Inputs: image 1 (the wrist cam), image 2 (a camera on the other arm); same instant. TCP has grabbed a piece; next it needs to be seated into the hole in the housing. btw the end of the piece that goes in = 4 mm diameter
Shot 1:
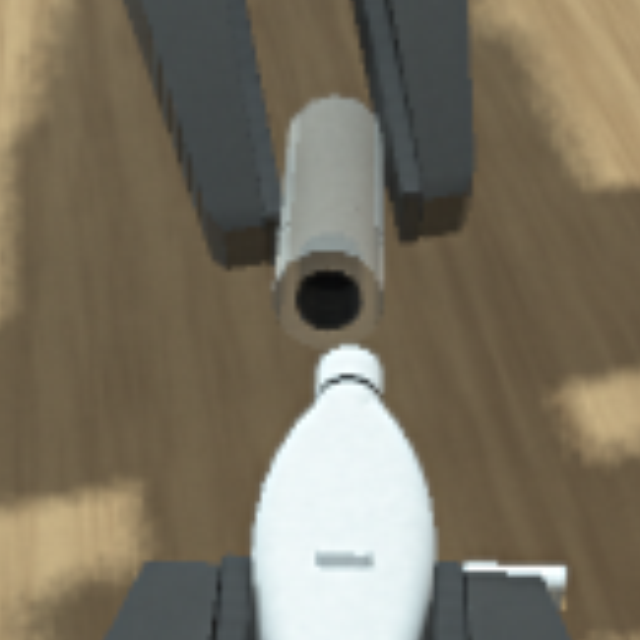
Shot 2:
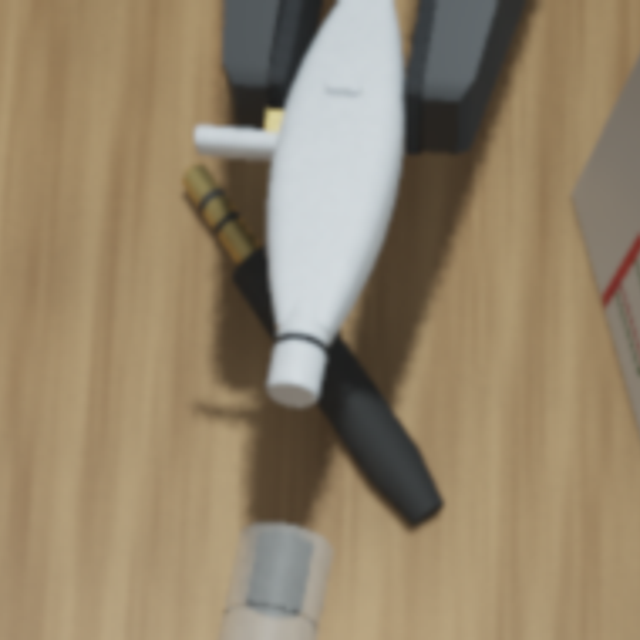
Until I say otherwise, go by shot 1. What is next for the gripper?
Shift the piece 2 mm left and 1 mm away from the camera. Then guide it straight in.

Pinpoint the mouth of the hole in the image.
(328, 300)

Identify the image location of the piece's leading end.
(349, 374)

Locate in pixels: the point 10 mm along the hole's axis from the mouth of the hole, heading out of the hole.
(324, 379)

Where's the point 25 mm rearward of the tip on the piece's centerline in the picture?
(341, 621)

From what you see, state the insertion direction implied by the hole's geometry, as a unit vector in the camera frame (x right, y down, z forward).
[0.02, -0.64, 0.76]

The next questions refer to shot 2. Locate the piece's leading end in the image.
(291, 394)

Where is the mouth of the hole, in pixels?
(286, 543)

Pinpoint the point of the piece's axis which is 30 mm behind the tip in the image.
(357, 61)

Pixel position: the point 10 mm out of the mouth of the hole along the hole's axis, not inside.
(309, 424)

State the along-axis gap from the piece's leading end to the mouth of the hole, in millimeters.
12 mm

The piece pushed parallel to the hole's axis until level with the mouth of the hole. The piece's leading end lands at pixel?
(264, 533)

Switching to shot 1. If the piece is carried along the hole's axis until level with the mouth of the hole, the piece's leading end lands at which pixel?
(352, 281)

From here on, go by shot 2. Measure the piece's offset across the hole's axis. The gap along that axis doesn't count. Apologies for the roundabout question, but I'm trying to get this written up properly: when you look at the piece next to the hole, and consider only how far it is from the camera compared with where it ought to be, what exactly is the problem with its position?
It's too close to the camera

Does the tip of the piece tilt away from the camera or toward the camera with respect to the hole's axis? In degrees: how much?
0°
